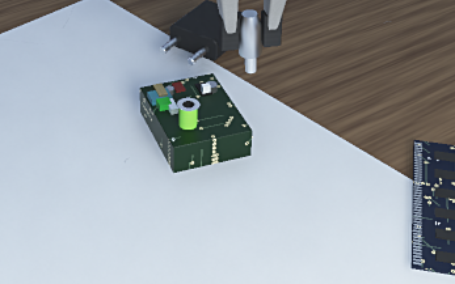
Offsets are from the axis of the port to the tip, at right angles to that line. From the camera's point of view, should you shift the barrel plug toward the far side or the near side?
The near side

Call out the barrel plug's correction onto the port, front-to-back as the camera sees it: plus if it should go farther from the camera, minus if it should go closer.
-9 mm

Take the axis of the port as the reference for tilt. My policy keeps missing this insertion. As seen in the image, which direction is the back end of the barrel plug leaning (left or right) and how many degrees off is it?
Left, 4 degrees

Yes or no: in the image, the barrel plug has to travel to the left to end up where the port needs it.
Yes

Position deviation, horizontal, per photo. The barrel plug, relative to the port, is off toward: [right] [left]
Right
